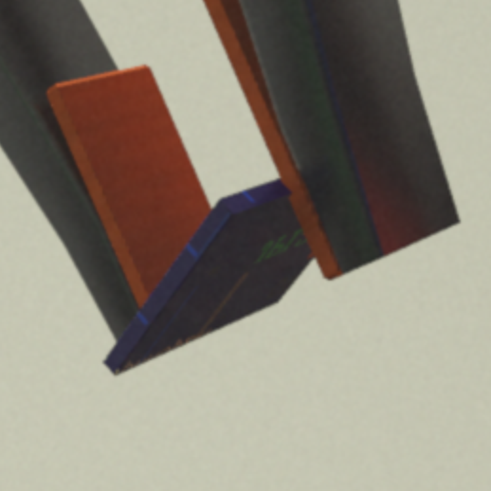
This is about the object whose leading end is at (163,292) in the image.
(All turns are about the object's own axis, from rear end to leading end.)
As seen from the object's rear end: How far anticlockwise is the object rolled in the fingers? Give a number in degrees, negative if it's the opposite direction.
-24
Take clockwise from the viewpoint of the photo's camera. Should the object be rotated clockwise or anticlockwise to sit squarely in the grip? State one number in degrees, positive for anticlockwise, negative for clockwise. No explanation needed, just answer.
-24
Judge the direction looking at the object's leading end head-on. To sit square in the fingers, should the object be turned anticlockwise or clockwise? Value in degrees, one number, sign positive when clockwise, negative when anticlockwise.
24
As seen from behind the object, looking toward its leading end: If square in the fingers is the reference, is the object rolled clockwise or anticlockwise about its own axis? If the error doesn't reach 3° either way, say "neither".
clockwise
